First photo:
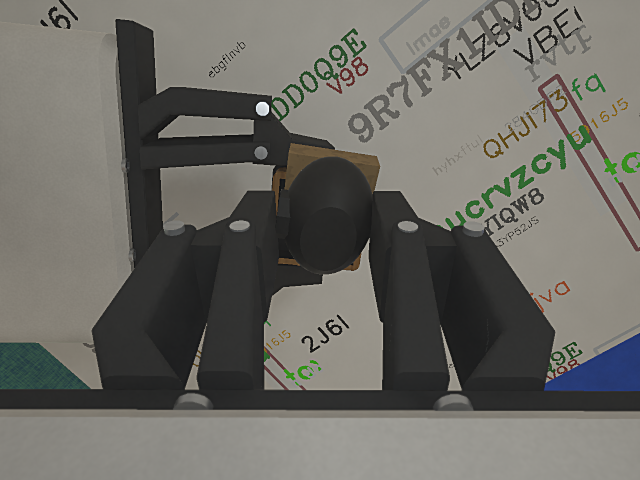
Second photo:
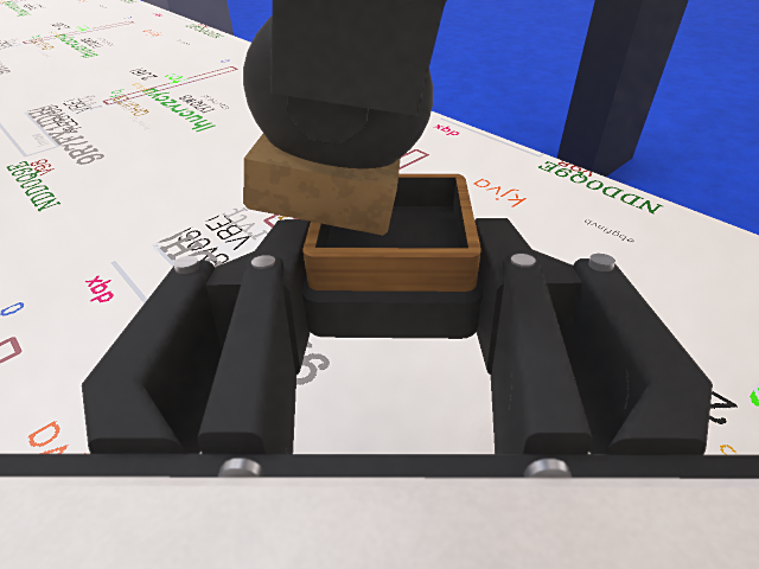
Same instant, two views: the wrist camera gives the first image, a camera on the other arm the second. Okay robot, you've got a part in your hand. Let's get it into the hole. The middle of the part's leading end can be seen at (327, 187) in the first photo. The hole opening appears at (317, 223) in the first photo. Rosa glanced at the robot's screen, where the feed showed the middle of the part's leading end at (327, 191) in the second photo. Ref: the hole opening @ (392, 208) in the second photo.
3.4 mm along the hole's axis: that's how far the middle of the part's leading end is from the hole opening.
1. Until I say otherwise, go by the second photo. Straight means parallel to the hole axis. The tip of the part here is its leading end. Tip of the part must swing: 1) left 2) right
2
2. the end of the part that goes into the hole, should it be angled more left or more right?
right
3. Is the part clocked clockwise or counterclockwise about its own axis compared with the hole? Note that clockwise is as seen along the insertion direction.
Clockwise
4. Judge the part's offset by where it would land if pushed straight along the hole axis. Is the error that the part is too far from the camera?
Yes
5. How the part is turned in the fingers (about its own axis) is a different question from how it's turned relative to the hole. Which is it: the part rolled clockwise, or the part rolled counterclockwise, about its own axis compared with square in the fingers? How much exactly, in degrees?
Clockwise, 9°
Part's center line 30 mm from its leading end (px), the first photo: (327, 228)
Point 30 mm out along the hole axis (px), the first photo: (315, 252)
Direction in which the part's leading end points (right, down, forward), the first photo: [0.00, -0.51, 0.86]
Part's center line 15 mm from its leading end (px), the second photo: (335, 128)
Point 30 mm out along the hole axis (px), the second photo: (391, 71)
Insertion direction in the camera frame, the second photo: [0.02, 0.78, 0.63]
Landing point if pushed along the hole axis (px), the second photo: (328, 204)
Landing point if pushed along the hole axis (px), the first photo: (327, 185)
